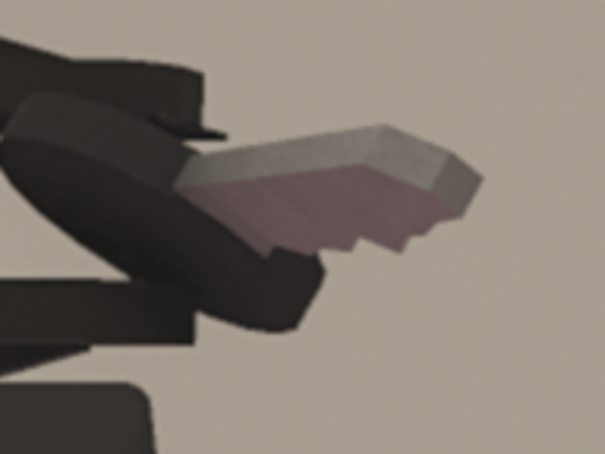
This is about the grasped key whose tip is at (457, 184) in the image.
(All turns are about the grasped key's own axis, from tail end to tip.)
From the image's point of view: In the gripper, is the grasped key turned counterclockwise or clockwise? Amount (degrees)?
31 deg clockwise

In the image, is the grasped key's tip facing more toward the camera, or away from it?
Toward

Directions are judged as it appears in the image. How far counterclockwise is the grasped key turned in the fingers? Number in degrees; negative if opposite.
-31
